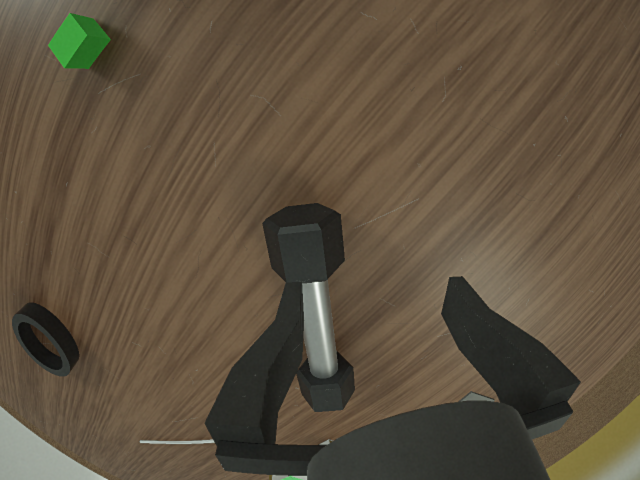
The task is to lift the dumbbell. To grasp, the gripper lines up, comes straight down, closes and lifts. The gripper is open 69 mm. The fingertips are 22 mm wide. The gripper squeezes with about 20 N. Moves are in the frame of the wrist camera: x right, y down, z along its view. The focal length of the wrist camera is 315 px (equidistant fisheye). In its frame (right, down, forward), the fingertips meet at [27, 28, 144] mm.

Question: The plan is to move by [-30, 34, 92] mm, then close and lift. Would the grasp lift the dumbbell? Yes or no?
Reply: Yes

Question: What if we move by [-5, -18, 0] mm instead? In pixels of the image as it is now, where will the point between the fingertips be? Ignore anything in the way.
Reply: [367, 261]

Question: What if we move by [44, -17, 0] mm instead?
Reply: [463, 262]

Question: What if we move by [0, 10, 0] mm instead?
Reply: [376, 320]

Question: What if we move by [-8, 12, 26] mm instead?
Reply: [354, 312]
